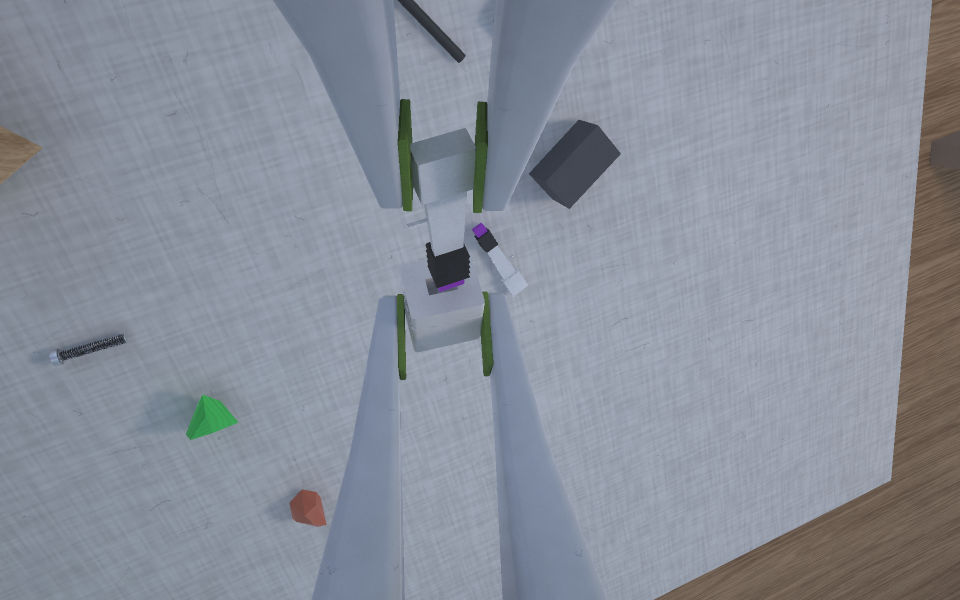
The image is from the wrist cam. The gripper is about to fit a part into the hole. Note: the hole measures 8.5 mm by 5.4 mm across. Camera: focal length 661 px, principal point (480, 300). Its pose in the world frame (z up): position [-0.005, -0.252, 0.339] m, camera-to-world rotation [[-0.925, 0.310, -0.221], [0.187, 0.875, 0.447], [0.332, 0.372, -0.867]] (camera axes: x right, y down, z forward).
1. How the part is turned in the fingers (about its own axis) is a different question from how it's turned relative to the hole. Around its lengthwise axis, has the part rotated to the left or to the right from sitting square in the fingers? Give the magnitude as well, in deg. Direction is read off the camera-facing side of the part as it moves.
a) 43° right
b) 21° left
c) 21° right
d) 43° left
c

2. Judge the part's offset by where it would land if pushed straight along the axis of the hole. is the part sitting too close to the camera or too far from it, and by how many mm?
too close to the camera, 1.1 mm

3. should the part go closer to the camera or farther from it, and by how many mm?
farther from the camera, 1.1 mm

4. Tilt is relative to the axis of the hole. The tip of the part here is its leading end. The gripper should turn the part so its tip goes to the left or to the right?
So the tip goes to the left.

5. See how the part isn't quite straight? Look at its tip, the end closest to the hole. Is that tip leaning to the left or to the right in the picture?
Right

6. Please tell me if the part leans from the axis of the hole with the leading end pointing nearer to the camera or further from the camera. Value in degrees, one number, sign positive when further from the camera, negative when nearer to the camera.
-1

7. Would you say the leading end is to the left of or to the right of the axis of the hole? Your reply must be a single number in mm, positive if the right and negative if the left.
2.2

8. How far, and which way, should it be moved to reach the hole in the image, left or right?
2.2 mm left

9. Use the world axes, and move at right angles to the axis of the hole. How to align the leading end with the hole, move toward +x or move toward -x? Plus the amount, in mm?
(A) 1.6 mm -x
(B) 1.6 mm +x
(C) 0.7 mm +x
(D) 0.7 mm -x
B

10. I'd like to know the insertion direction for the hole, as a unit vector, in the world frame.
[0.00, 0.80, -0.60]

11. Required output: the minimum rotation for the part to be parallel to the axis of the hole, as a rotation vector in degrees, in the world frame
[-1, -1, -1]

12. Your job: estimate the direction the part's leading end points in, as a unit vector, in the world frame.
[-0.03, 0.81, -0.58]
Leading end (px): (449, 282)
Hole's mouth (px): (441, 284)
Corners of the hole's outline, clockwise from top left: (424, 279), (453, 273), (458, 289), (429, 295)
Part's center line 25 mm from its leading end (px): (446, 231)
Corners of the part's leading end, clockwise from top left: (434, 280), (458, 271), (464, 284), (439, 292)
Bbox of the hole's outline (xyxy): [424, 273, 458, 295]
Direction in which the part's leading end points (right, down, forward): [-0.01, 0.48, 0.88]
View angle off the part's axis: 30°
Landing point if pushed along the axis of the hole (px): (449, 287)
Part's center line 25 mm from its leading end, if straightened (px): (450, 232)
